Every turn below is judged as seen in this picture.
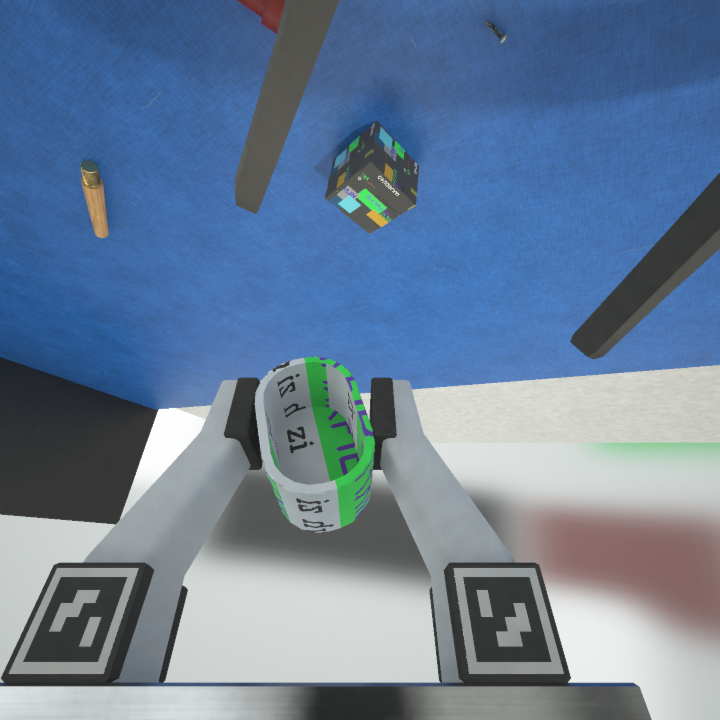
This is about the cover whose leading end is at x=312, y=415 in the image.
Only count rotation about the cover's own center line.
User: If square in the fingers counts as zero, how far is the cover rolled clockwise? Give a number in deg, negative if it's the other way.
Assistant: -16
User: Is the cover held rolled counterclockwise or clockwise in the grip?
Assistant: counterclockwise
